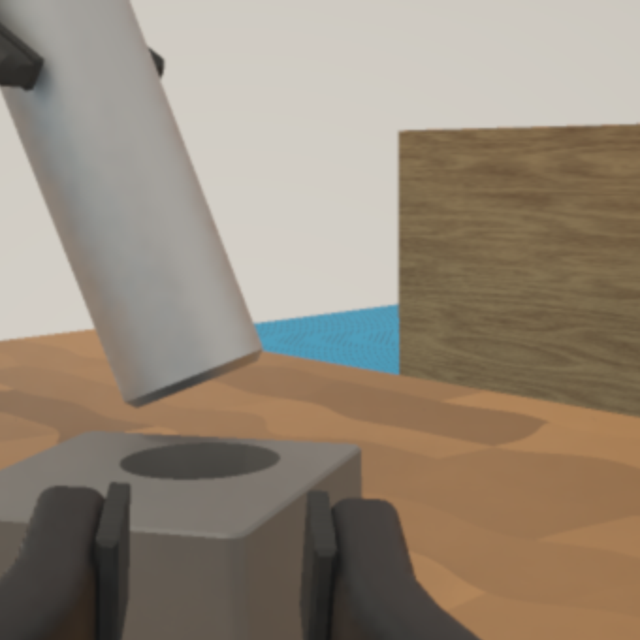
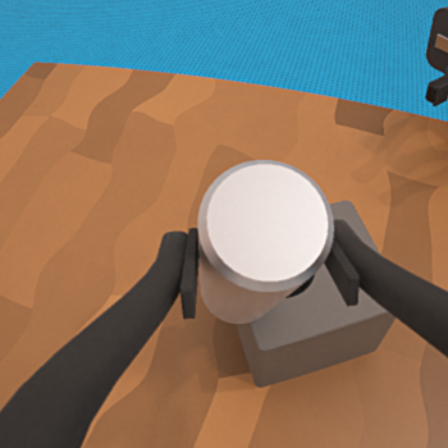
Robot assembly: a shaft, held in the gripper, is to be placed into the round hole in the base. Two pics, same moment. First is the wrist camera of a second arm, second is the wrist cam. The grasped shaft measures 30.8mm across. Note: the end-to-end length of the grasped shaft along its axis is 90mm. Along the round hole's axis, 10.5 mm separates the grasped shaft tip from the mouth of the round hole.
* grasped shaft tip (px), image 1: (197,384)
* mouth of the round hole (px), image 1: (199,460)
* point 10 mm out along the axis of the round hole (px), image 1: (197,409)
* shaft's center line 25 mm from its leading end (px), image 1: (152,270)
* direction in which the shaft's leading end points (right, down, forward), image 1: [0.36, 0.92, 0.12]
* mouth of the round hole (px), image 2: (280,267)
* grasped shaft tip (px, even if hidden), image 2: (238,286)
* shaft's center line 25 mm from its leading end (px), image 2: (243,275)
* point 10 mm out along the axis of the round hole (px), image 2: (281,254)
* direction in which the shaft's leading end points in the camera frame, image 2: [0.03, 0.29, 0.96]
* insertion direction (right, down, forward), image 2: [0.10, 0.61, 0.79]
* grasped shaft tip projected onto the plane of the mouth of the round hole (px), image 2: (238,298)
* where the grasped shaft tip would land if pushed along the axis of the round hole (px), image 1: (199,434)
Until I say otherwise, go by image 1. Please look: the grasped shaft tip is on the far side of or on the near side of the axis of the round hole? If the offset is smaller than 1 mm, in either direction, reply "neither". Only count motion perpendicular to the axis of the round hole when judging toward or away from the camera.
far side
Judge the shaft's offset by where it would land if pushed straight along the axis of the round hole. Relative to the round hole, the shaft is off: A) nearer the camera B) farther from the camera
B
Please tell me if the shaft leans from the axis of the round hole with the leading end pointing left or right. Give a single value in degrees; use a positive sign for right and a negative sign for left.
19
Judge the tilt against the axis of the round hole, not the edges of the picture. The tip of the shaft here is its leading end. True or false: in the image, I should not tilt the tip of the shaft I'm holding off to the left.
False
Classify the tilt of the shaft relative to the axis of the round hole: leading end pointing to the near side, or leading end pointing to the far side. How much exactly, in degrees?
10° to the near side
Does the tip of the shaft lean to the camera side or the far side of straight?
It leans to the camera side, by 10°.
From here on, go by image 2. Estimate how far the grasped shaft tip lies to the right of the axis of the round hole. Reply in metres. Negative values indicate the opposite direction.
-0.0174
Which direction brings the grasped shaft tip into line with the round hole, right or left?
right
